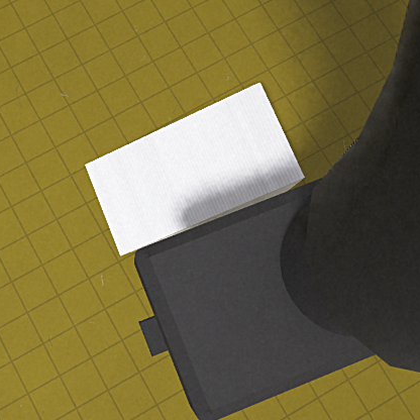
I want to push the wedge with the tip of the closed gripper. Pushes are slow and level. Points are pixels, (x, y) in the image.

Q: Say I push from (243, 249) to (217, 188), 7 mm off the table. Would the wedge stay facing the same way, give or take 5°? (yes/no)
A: yes
